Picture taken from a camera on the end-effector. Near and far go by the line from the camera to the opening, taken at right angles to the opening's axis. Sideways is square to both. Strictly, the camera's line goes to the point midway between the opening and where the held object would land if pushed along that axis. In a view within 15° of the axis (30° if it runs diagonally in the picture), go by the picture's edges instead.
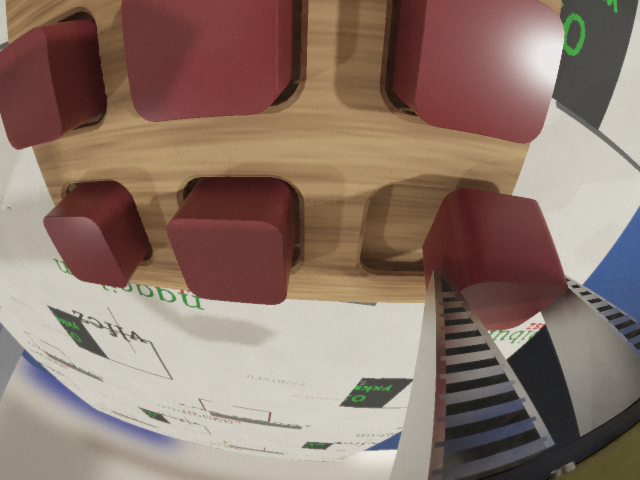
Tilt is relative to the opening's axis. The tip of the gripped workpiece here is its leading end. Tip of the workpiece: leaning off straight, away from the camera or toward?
Toward
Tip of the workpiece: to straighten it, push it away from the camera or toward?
Away
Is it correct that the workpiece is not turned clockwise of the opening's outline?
Yes
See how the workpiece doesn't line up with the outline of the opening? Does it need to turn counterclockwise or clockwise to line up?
clockwise
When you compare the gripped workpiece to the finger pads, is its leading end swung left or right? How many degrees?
6° right
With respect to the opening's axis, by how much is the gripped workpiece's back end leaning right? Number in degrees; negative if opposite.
-13
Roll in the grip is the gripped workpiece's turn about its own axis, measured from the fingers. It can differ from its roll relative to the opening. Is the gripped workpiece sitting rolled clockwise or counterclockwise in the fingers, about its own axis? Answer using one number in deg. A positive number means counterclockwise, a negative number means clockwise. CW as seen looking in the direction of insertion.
1
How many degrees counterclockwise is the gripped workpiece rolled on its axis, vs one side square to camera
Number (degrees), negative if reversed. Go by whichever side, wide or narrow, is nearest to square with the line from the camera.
-33
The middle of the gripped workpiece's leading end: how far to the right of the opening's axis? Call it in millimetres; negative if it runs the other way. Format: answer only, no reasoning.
23.6
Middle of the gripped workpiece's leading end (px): (479, 229)
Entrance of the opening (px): (420, 239)
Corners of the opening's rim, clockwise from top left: (372, 184), (488, 195), (452, 279), (357, 277)
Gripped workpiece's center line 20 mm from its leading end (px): (490, 274)
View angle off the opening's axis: 43°
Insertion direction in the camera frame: [0.03, -0.64, 0.77]
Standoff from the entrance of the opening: 6.9 mm
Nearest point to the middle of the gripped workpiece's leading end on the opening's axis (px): (424, 251)
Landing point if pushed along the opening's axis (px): (473, 218)
